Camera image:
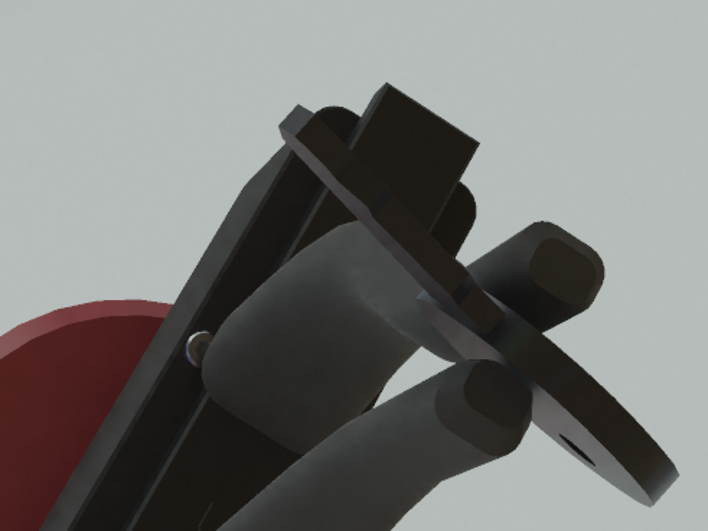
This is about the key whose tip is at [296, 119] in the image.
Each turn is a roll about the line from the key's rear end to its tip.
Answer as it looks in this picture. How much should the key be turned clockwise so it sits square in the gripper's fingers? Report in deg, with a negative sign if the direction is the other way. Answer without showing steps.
-20
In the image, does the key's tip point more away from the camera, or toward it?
Toward
